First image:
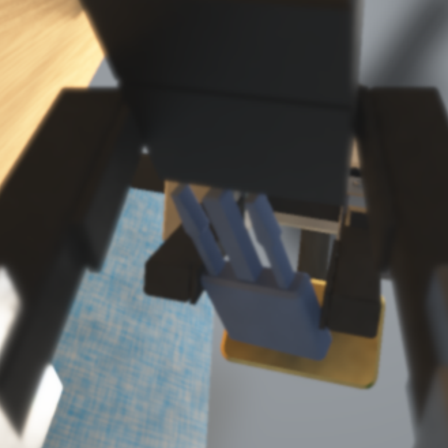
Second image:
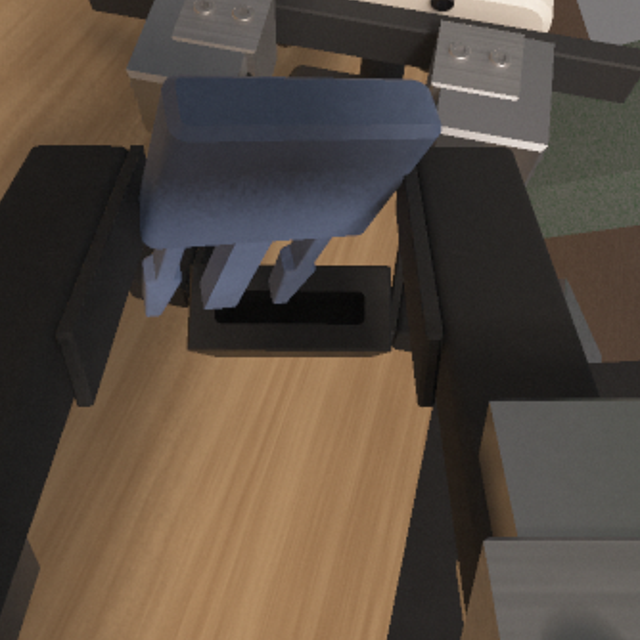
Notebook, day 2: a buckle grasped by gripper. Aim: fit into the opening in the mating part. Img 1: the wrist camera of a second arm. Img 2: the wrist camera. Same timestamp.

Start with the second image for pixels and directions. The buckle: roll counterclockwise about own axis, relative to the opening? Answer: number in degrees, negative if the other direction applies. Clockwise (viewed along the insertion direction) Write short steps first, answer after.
Across its tip, its midline runs from (143, 302) to (285, 289)
Matched to the opening, that would run from (143, 290) to (286, 301)
So it's rolled about 10° counterclockwise
=> +10

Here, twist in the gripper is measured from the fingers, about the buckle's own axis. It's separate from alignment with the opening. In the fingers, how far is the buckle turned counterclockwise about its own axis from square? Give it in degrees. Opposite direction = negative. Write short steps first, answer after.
Across its tip, its midline runs from (143, 302) to (285, 289)
Square in the fingers, that would run from (144, 286) to (286, 304)
So it's rolled about 13° counterclockwise
=> +13

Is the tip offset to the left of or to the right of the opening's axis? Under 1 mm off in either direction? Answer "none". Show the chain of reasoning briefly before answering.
Tip at (217, 296), opening at (290, 307)
Gap along the axis ≈ 12.5 mm
Pushed straight in, it lands at (225, 304)
Its miss has a component of 64.8 px left
Scale that way ≈ 6.32 px/mm
Offset = 64.8 / 6.32 = 10.3 mm
=> Left

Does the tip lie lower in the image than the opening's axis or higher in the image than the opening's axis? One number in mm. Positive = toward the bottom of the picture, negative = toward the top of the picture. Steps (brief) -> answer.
Tip at (217, 296), opening at (290, 307)
Gap along the axis ≈ 12.5 mm
Pushed straight in, it lands at (225, 304)
Its miss has a component of 2.9 px toward the top of the picture
Scale that way ≈ 6.33 px/mm
Offset = 2.9 / 6.33 = 0.5 mm
=> -0.5

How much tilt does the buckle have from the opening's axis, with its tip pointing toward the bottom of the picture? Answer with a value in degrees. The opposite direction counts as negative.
+16

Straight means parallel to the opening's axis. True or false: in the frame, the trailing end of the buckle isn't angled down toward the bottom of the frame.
True

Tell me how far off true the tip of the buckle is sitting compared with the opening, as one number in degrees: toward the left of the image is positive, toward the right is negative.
16°

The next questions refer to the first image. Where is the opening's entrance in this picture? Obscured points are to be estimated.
(259, 161)

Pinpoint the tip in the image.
(214, 192)

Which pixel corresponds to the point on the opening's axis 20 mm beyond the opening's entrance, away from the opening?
(268, 216)

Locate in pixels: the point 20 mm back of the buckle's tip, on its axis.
(245, 262)

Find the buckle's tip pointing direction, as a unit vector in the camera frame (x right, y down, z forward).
[-0.26, -0.82, -0.51]

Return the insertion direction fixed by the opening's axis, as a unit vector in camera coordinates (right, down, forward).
[-0.05, -0.62, -0.78]

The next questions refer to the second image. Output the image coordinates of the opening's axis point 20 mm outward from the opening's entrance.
(288, 293)

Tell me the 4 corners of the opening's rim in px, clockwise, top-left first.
(215, 290), (365, 291), (365, 324), (214, 323)

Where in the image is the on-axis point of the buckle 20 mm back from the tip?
(247, 233)

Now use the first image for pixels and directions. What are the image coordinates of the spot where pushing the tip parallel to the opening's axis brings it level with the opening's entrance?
(203, 155)

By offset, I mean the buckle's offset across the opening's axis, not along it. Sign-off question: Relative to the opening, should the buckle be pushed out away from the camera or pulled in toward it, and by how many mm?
In toward the camera, 4.1 mm
